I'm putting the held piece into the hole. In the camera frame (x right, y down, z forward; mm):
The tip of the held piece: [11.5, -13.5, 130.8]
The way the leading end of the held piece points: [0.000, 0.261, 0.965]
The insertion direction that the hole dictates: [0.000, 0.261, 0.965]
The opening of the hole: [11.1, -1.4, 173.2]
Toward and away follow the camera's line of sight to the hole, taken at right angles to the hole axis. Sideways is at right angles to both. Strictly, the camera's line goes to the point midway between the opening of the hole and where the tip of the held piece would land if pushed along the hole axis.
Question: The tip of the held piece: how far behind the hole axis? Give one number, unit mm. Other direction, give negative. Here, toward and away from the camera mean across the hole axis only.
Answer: 0.7
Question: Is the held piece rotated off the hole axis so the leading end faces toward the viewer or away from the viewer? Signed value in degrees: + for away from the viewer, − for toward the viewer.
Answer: 0
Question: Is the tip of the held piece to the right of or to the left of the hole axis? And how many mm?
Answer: 0.2 mm right
